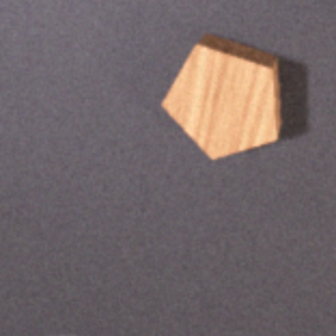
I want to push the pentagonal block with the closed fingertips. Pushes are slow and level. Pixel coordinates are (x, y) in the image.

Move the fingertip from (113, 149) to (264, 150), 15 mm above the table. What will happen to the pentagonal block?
It slides, and turns counterclockwise by about 40° (seen from above).
